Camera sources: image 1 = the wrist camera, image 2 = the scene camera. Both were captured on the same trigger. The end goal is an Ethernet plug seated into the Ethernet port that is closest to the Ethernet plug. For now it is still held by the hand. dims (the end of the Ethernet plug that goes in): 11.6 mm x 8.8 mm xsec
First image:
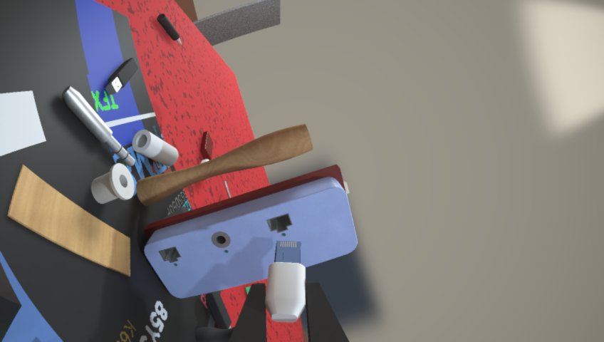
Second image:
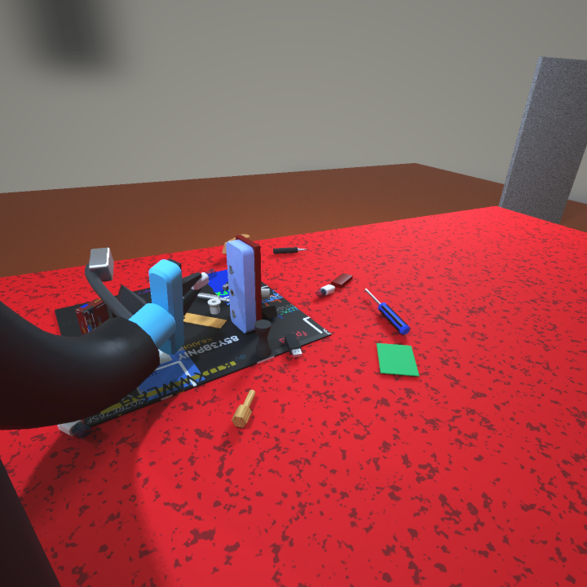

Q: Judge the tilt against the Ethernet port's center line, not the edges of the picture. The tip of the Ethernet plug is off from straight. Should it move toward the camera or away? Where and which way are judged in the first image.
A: away
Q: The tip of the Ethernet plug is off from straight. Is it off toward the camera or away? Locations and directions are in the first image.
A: toward
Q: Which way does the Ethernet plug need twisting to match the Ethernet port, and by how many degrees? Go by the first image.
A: Counterclockwise, 17°
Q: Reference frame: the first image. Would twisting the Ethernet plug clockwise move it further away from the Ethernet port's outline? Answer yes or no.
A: Yes
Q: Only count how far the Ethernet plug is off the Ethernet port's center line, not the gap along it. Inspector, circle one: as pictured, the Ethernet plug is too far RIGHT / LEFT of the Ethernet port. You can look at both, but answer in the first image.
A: Right
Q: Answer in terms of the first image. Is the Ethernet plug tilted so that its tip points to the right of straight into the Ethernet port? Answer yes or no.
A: yes
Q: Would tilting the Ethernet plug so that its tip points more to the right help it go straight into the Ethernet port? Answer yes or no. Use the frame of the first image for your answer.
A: no
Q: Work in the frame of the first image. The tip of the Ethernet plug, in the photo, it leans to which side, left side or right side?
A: right
